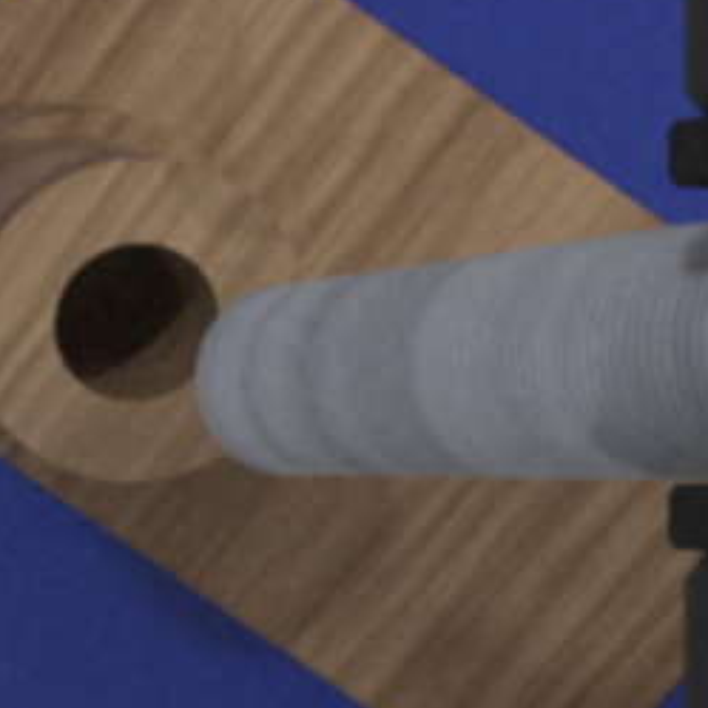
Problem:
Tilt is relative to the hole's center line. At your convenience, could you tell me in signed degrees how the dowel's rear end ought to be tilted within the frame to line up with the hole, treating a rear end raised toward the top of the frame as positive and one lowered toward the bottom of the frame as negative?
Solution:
-12.5°
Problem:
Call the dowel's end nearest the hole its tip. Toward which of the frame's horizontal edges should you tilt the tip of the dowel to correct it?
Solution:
Toward the top edge
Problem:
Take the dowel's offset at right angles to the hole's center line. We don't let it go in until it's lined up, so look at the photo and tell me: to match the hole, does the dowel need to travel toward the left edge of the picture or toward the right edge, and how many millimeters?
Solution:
Toward the left edge, 3.3 mm
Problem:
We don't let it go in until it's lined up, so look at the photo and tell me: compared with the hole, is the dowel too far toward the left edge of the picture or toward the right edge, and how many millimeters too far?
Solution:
Toward the right edge, 3.3 mm
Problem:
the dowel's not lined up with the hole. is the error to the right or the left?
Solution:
to the right
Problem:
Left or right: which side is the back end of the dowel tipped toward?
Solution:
Right
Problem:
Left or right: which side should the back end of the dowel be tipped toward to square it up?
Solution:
Left
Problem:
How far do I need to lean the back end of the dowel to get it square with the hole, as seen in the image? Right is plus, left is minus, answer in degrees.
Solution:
-16.2°
